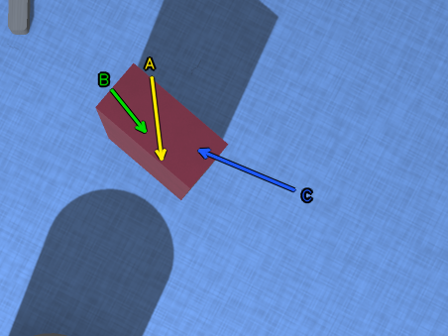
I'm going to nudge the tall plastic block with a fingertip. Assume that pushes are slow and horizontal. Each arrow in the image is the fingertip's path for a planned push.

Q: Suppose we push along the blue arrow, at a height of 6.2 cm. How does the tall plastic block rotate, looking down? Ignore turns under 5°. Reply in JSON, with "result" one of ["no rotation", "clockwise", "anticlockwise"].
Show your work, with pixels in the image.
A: The push goes from (293, 190) to (200, 150).
In the image, it goes mostly left.
The center of mass is at (160, 140). Projected to the push's height, it's at (161, 135).
The push's line passes through the center of mass.
Pushing left, through the center of mass, slides it with almost no turn.
Answer: {"result": "no rotation"}
